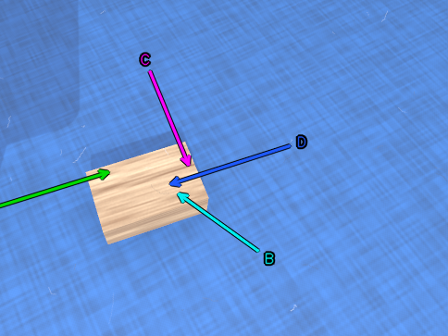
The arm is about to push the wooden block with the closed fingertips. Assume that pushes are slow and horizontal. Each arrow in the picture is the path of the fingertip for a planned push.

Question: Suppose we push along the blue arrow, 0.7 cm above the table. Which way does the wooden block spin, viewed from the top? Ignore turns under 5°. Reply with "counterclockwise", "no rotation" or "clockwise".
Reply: no rotation
